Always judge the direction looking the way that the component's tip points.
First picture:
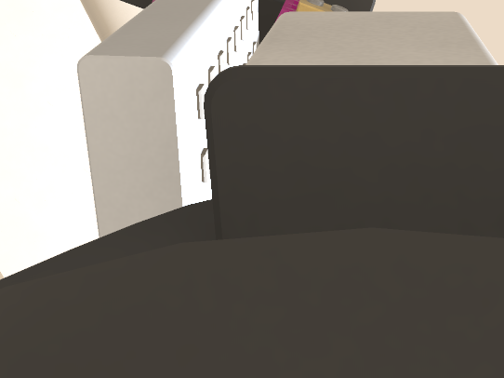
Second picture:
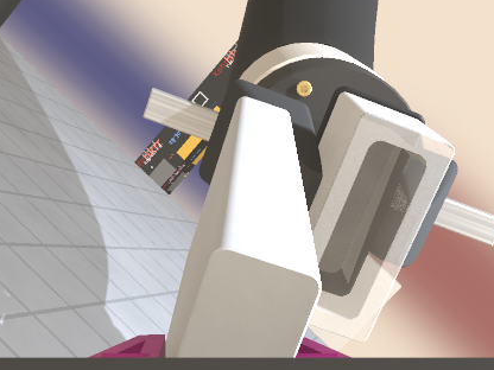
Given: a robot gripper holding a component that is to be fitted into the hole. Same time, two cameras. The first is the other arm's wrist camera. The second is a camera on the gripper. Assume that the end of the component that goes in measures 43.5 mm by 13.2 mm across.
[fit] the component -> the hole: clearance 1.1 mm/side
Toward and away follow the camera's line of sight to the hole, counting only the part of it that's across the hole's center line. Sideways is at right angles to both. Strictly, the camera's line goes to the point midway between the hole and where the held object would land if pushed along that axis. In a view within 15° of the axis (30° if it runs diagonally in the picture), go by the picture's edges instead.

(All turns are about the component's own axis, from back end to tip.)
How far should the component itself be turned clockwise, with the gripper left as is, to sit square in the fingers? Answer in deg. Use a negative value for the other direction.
-17.9
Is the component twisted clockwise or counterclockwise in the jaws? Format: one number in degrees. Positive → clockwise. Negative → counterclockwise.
+17.9
